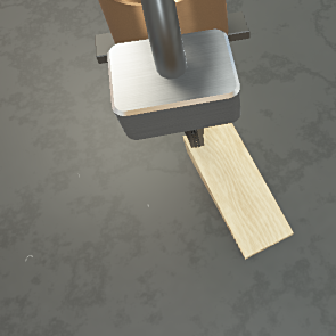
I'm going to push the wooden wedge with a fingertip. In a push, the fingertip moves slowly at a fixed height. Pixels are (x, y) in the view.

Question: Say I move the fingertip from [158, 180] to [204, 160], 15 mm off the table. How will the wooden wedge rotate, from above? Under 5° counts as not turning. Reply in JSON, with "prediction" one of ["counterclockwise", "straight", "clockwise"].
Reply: {"prediction": "clockwise"}

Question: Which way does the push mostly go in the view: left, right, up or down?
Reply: right
